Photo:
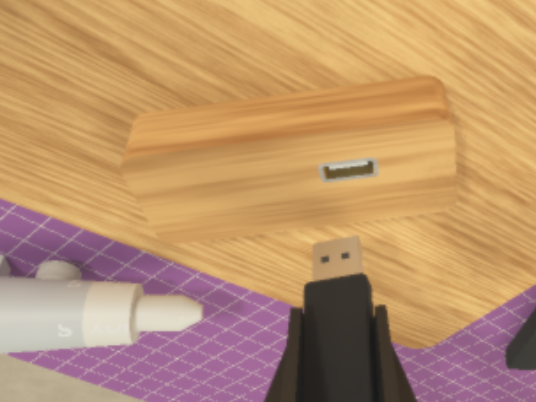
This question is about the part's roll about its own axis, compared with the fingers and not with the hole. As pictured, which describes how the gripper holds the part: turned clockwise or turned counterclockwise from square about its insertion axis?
It's held turned counterclockwise from square.
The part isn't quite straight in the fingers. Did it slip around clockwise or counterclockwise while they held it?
It slipped around counterclockwise, 15 degrees.
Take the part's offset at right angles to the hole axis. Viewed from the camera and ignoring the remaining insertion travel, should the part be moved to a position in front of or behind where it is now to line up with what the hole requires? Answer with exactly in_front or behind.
in_front
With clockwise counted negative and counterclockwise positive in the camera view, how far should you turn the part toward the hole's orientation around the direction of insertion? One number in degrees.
-7°
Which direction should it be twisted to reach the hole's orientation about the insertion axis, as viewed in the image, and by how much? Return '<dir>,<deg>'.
clockwise,7
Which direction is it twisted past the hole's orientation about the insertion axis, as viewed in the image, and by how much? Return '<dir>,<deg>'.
counterclockwise,7
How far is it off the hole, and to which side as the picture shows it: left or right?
4 mm to the left
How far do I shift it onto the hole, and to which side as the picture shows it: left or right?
4 mm to the right
